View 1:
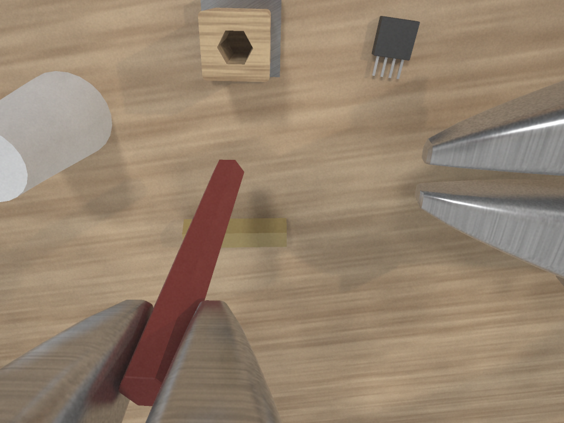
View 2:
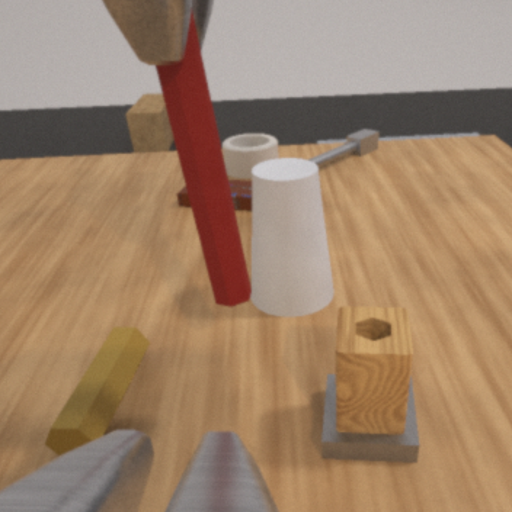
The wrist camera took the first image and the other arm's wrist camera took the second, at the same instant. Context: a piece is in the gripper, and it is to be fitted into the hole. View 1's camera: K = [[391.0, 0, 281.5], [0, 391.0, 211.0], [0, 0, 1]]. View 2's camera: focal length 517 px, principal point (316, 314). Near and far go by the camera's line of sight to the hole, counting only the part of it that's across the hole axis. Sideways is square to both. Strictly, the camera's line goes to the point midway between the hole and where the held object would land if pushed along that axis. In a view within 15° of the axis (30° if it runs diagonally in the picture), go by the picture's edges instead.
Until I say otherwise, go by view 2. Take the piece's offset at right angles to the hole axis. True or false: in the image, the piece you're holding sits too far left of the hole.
True
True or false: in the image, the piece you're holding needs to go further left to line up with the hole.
False
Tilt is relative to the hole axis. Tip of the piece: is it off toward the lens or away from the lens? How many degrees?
Toward the lens, 6°
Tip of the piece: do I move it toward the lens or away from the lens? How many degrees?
Away from the lens, 6°
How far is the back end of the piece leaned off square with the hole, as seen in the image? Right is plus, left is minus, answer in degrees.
-6°
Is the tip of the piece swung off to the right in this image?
Yes.
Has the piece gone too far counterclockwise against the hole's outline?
Yes
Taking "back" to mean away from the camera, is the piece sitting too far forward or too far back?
too far back
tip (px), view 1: (228, 171)
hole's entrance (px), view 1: (235, 47)
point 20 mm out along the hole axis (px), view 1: (228, 56)
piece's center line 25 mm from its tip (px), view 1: (213, 212)
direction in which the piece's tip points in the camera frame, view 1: [0.08, -0.58, 0.81]
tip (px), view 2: (234, 298)
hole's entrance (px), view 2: (373, 328)
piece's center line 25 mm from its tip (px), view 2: (214, 213)
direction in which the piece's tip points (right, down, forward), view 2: [0.13, 0.87, 0.48]
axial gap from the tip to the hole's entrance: 7 mm
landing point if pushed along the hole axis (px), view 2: (237, 319)
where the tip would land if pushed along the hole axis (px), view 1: (231, 163)
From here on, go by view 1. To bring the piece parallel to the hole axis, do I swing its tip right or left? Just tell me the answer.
left
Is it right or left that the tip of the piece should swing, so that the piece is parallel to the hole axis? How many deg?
3° left
